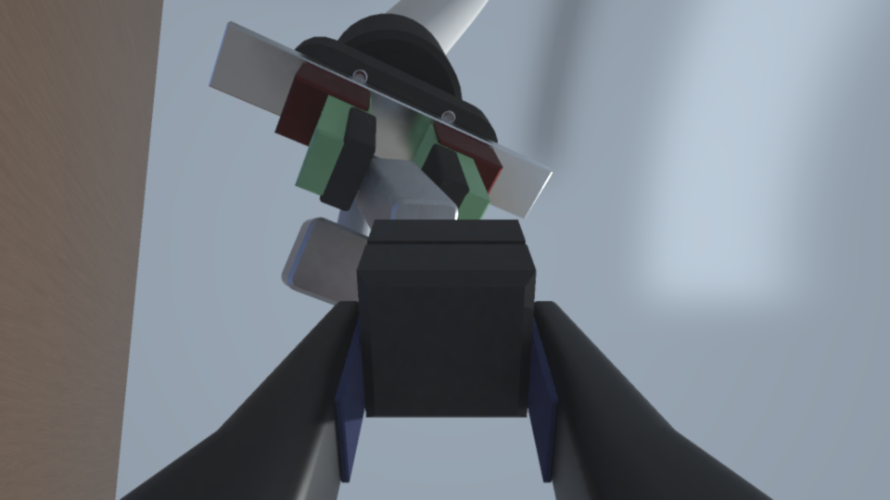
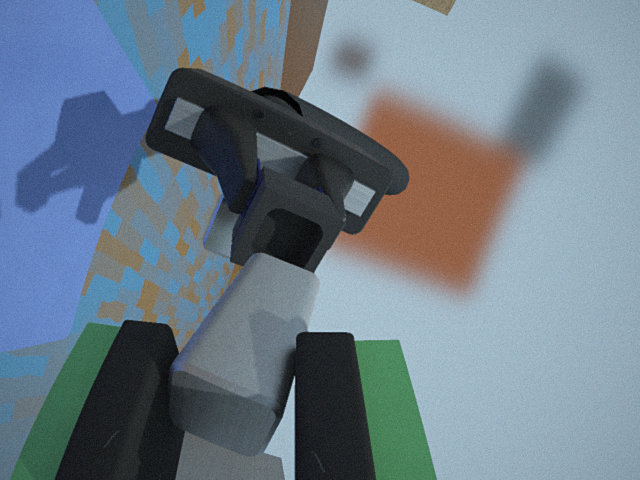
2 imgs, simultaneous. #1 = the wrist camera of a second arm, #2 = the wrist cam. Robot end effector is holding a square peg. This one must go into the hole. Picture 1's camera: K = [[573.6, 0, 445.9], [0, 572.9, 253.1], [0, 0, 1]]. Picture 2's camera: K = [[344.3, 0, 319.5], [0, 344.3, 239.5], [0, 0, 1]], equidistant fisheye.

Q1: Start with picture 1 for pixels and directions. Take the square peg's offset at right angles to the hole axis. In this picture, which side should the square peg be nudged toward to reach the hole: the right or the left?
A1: It should be nudged toward the right.
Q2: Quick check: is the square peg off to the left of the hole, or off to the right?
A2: It's off to the left.
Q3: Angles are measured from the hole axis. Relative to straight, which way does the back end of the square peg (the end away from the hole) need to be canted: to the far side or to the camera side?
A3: Far side
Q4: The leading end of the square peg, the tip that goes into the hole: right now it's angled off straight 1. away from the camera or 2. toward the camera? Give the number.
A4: 1
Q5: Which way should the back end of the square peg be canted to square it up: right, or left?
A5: It should be canted right.
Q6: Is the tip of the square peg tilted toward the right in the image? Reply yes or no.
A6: yes
